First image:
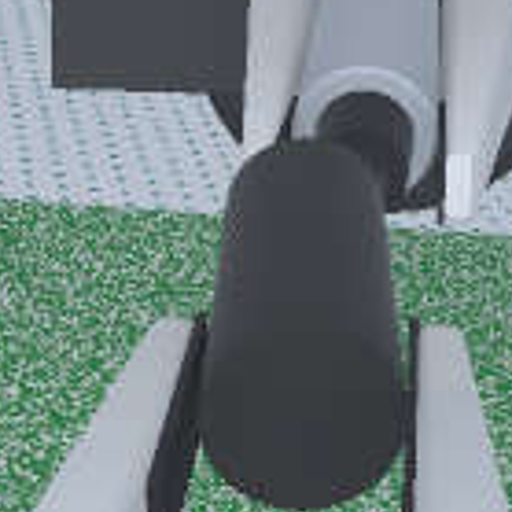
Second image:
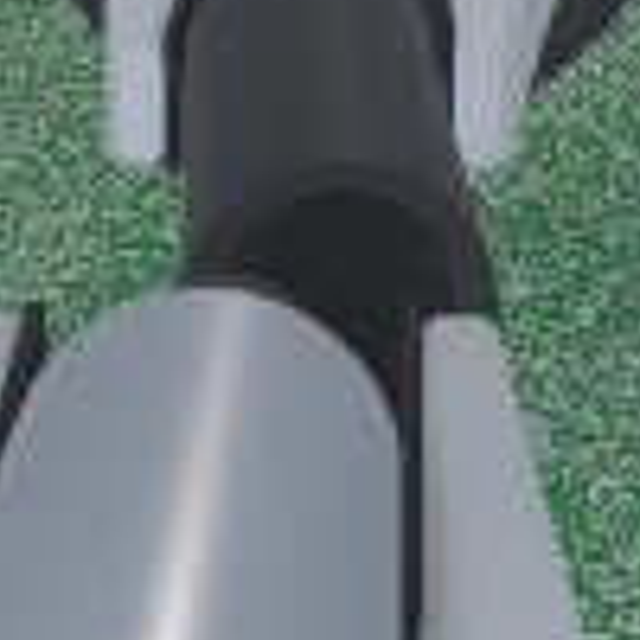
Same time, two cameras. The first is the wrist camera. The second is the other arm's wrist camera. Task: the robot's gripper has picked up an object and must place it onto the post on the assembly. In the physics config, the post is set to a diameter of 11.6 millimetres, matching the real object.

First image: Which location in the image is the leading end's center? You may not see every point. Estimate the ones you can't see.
(304, 210)

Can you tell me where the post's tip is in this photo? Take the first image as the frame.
(356, 201)

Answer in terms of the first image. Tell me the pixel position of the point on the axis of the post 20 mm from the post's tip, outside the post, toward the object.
(346, 293)

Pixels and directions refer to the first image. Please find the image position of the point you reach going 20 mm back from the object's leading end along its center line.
(304, 294)

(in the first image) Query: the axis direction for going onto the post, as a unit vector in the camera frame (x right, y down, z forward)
[-0.01, -0.35, 0.94]

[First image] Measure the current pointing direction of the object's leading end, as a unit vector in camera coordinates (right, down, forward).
[-0.09, -0.30, 0.95]

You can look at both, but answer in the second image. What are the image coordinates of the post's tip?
(233, 329)

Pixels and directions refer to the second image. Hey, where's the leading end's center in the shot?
(340, 312)

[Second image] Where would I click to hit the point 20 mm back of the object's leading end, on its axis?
(322, 176)

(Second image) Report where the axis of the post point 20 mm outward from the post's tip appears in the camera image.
(256, 206)

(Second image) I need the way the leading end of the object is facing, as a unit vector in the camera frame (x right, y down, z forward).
[0.09, 0.24, -0.97]

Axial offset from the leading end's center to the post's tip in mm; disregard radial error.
3 mm

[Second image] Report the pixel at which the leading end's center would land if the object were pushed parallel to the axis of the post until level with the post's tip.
(338, 330)

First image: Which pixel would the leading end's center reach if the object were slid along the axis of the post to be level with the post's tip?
(306, 199)

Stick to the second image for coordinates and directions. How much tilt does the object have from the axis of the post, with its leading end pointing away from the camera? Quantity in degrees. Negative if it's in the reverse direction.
2

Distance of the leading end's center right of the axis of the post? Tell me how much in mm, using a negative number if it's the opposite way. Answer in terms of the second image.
5

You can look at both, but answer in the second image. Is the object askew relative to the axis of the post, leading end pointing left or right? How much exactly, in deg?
5° right

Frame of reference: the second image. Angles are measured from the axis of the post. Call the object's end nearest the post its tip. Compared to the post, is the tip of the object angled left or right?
Right.

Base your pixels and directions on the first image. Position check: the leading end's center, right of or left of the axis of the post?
Left

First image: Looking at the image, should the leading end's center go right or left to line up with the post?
Right
